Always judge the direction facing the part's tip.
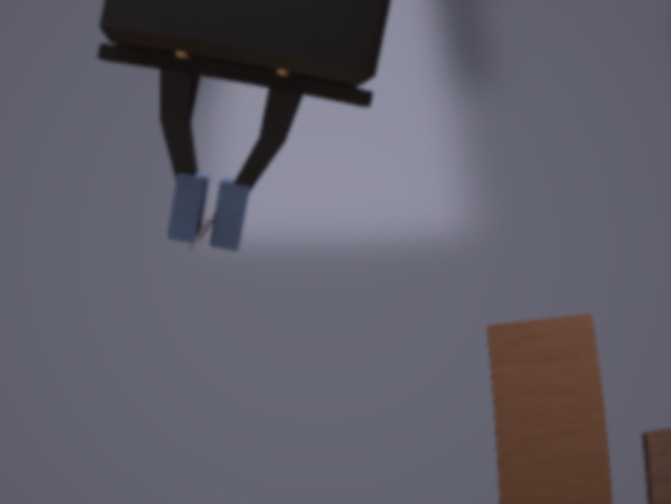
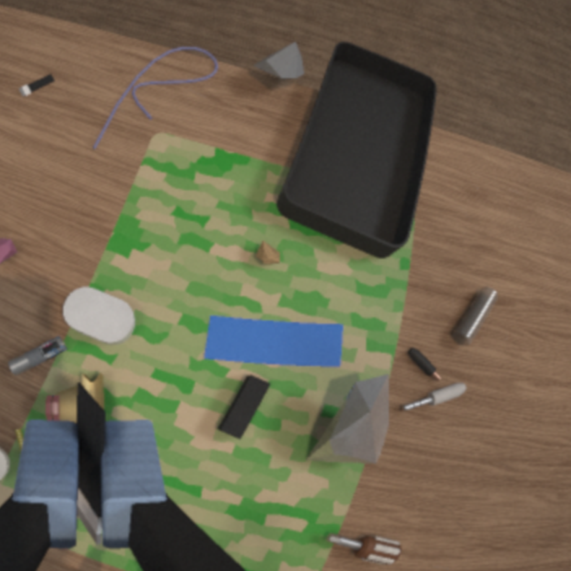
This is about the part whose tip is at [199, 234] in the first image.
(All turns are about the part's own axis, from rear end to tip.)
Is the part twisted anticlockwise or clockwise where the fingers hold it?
clockwise

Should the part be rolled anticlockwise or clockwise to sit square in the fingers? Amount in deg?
anticlockwise, 23°
